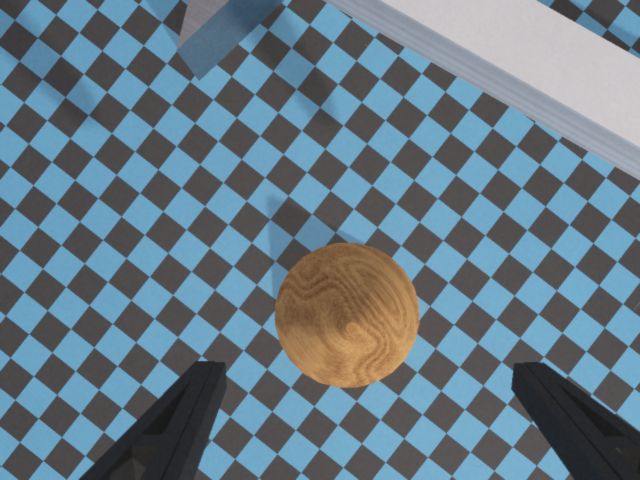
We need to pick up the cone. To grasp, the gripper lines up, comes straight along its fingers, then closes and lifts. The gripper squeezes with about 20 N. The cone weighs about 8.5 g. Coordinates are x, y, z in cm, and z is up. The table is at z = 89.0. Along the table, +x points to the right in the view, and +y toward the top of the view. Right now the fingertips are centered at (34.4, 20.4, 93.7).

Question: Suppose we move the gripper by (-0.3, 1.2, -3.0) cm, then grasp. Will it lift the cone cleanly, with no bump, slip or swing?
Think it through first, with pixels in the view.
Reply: Open fingertips: (237, 304) and (458, 305)
Their height above the table: 1.7 cm
Way in: clear.
The fingers overlap it by 0.9 cm from their tips.
They meet a corner or a slope.
That's too steep for friction to hold.
Answer: No.
